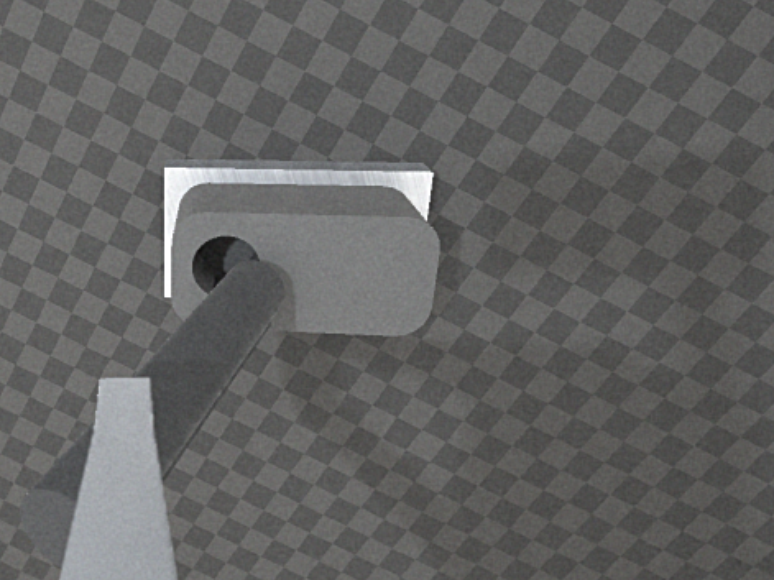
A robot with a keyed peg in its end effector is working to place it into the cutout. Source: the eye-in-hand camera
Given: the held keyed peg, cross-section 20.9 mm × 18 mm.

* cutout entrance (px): [225, 267]
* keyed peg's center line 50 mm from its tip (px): [185, 375]
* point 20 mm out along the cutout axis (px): [225, 295]
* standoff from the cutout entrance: 0.46 cm
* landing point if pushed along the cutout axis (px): [254, 282]
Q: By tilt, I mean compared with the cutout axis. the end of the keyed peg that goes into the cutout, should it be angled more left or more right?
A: left
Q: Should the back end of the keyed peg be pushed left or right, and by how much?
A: Right, 21°
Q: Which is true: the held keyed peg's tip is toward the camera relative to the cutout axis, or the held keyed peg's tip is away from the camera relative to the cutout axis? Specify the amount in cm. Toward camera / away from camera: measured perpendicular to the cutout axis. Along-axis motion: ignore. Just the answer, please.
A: away, 0.51 cm
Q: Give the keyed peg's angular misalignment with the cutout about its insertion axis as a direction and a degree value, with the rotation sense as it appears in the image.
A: anticlockwise 16 deg
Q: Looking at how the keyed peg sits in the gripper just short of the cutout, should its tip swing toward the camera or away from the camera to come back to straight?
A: Its tip should swing 2° away from the camera.
